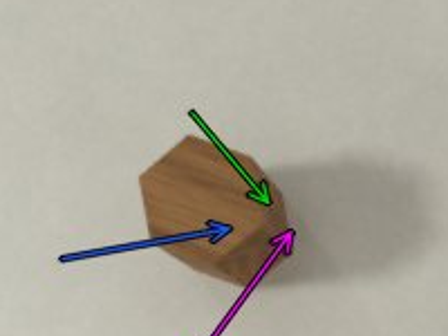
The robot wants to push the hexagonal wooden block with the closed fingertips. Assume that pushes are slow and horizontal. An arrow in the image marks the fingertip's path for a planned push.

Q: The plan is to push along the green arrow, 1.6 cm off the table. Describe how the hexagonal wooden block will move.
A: It slides, and turns clockwise by about 50° (seen from above).
